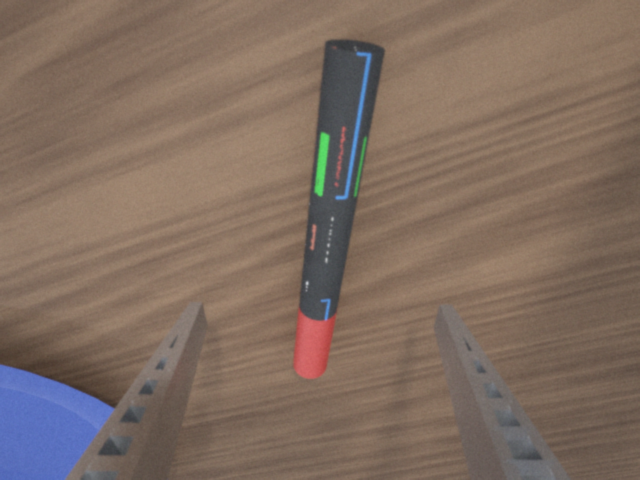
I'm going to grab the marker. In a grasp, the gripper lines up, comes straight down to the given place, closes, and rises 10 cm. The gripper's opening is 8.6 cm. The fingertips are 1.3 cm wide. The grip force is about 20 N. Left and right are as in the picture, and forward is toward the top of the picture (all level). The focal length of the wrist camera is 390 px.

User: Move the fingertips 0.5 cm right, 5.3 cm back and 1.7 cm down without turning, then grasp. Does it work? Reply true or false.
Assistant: true

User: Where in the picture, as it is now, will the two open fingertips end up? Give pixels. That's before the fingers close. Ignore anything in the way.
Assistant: (243, 363) and (419, 364)

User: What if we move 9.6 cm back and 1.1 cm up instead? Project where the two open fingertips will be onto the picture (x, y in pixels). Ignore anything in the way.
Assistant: (233, 462) and (406, 464)

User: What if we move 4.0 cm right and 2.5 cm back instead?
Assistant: (312, 356) and (522, 358)
